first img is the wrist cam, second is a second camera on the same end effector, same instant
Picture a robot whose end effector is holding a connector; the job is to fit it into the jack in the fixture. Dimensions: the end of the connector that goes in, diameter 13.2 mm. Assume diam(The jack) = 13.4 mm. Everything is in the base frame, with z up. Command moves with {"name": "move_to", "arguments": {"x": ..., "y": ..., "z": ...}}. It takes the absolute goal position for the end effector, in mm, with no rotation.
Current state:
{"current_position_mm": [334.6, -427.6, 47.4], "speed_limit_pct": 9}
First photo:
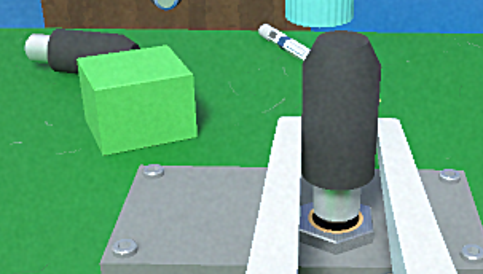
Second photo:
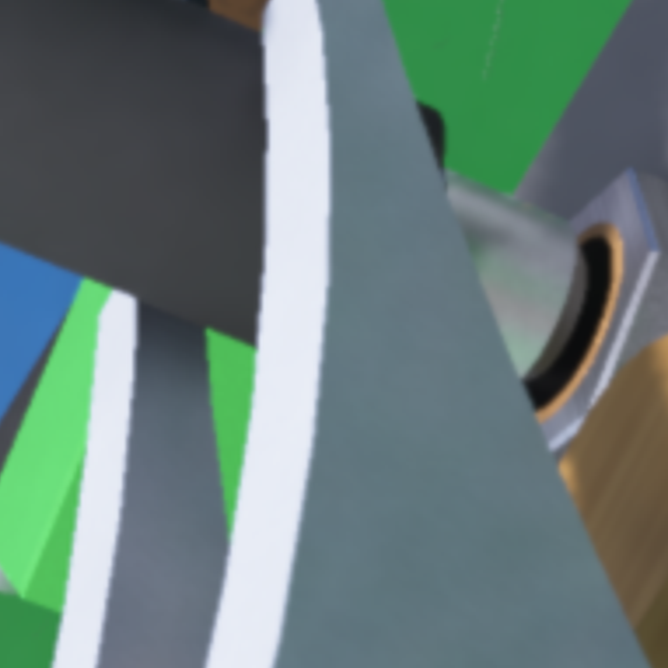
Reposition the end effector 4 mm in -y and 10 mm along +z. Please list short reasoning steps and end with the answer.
Now at [334.6, -427.6, 47.4]
Move by [0.0, -4.0, 10.0]
x: 334.6 + 0.0 = 334.6
y: -427.6 - 4.0 = -431.6
z: 47.4 + 10.0 = 57.4
So: {"name": "move_to", "arguments": {"x": 334.6, "y": -431.6, "z": 57.4}}
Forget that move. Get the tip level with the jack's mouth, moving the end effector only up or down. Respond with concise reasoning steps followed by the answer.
Now at [334.6, -427.6, 47.4]
Move by [0.0, 0.0, -1.1]
x: 334.6 + 0.0 = 334.6
y: -427.6 + 0.0 = -427.6
z: 47.4 - 1.1 = 46.3
So: {"name": "move_to", "arguments": {"x": 334.6, "y": -427.6, "z": 46.3}}
